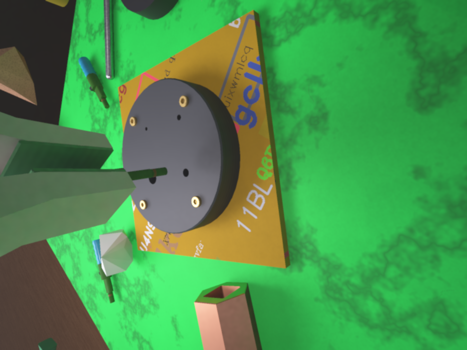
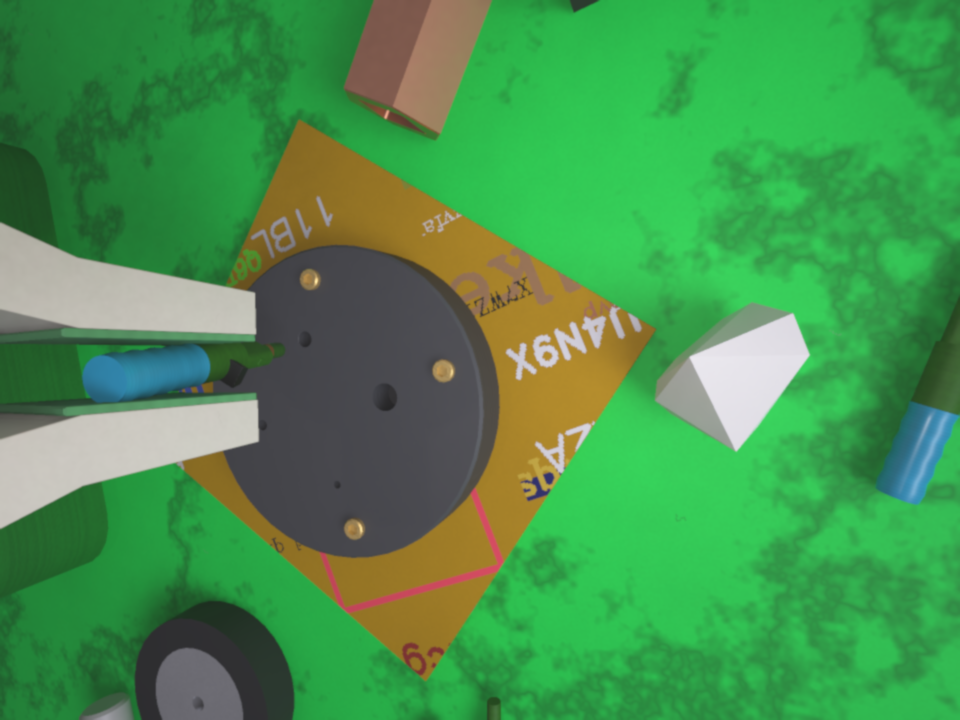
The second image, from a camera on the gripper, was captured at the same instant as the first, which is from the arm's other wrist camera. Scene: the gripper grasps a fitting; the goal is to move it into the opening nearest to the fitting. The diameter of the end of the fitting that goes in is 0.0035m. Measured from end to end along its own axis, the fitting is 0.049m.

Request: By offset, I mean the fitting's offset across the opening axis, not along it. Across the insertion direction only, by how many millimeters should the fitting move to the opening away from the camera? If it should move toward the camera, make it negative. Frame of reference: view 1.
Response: -1.6 mm

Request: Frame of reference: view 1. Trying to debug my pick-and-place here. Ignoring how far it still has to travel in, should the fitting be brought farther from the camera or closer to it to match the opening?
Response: Closer

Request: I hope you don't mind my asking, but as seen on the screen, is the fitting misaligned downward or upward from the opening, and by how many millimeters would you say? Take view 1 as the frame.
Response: Upward, 1.5 mm

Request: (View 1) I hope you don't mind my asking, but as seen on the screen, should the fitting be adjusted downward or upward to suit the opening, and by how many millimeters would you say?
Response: Downward, 1.5 mm

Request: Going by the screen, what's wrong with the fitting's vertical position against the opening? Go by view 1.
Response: It's high

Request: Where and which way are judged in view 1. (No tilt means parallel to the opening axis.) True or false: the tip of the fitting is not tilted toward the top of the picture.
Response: False

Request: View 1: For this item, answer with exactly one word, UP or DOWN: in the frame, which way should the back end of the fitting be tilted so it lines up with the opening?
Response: UP

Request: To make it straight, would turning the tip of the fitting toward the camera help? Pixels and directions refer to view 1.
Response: No

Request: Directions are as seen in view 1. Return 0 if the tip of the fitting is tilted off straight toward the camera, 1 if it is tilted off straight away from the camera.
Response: 0
